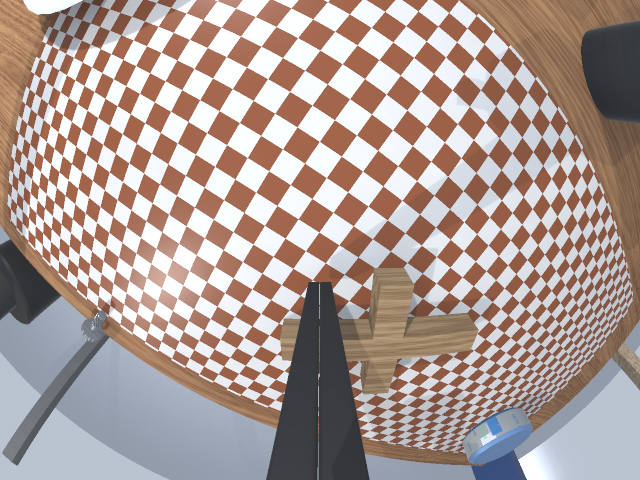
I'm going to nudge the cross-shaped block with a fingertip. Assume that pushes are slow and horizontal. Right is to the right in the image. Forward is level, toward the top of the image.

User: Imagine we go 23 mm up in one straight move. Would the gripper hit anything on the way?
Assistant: No
